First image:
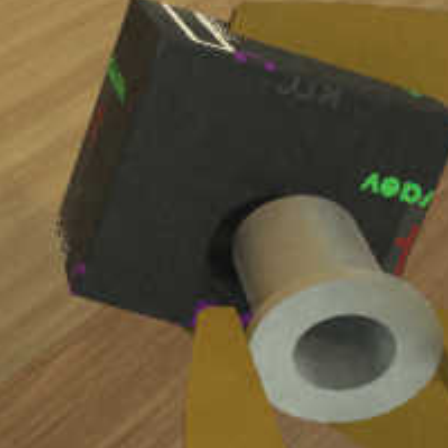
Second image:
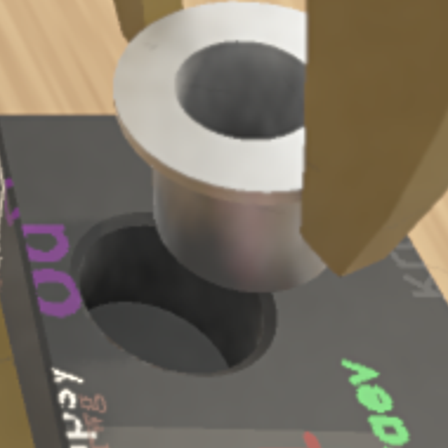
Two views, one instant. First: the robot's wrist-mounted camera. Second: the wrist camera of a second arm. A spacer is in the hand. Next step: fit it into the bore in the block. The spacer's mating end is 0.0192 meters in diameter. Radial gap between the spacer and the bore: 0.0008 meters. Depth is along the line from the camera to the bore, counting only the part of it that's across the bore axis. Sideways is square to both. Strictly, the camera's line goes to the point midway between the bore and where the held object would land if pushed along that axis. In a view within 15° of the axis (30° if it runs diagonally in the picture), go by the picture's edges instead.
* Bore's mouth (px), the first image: [273, 258]
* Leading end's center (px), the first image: [295, 245]
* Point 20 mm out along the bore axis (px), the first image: [315, 324]
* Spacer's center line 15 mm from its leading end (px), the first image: [327, 317]
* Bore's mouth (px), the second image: [171, 288]
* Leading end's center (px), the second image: [244, 218]
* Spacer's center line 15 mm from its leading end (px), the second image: [245, 131]
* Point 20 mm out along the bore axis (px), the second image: [205, 168]
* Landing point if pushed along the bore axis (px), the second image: [225, 274]
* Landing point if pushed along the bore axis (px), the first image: [275, 217]

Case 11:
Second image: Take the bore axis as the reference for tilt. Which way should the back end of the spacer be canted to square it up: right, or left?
It should be canted right.

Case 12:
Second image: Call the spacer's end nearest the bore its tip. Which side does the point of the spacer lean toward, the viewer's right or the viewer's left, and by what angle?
The viewer's right, 9.5°

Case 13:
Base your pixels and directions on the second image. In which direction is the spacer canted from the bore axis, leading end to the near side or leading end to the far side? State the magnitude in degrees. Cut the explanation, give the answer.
9.7 degrees to the far side

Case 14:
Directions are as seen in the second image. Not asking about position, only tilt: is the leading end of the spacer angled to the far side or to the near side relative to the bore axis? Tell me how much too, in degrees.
9.7 degrees to the far side

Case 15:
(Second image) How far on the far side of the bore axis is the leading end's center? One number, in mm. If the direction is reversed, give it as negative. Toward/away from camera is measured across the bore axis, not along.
5

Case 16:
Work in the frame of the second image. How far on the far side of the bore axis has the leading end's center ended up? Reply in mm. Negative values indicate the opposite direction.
5

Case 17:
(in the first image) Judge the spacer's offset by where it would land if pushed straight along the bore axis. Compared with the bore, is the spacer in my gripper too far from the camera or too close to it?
It's too close to the camera.
